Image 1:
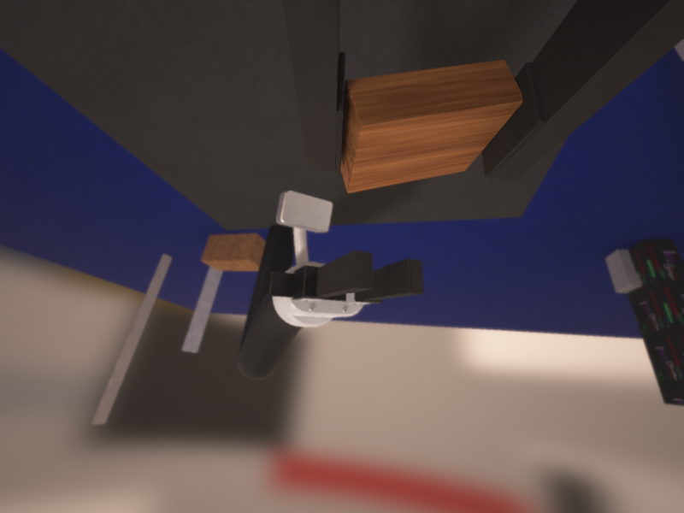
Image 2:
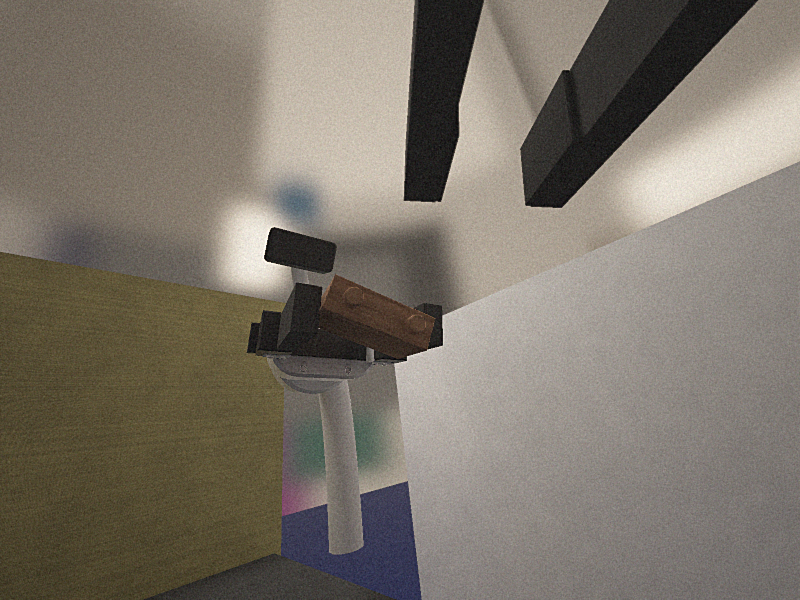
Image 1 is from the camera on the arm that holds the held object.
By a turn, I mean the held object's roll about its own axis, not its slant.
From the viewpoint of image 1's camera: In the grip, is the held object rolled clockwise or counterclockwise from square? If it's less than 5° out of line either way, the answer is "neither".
counterclockwise
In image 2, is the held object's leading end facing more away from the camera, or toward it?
toward
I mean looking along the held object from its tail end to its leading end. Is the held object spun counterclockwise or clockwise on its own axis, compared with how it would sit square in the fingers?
counterclockwise
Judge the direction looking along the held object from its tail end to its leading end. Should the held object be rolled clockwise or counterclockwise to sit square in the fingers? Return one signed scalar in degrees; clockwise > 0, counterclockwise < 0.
16
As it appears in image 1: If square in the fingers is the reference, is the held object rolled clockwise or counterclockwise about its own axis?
counterclockwise
